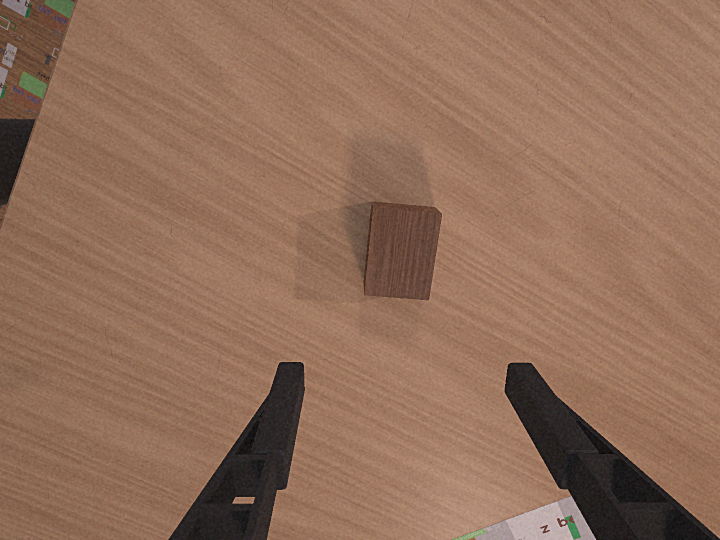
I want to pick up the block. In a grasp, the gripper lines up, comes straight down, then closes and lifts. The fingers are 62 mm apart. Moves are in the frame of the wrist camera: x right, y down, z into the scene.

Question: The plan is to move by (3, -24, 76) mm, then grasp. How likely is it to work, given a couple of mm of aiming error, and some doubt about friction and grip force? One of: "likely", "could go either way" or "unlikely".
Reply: could go either way

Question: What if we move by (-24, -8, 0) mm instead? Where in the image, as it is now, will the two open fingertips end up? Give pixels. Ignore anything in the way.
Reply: (226, 350) and (428, 351)

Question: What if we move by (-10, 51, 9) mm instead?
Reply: (278, 524) and (466, 523)

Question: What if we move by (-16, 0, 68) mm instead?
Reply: (289, 340) and (421, 341)

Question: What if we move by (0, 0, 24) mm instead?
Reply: (313, 360) and (482, 361)
